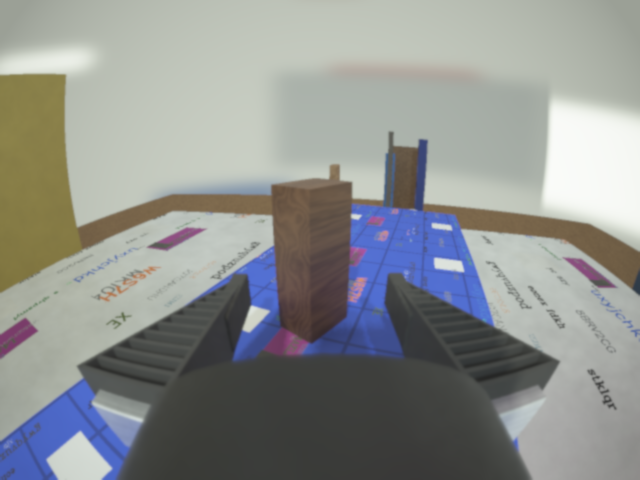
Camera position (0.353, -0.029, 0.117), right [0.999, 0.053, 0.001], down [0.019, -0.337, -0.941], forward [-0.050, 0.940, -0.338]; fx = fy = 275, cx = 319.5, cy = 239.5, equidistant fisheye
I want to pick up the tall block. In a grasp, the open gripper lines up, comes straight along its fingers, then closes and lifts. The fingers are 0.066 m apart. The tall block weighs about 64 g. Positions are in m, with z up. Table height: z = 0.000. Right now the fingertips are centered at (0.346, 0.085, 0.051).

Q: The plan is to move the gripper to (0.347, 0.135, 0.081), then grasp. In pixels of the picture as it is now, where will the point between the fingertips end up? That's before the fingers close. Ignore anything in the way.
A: (324, 206)

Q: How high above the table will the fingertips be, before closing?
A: 0.081 m

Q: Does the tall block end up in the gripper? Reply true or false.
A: true
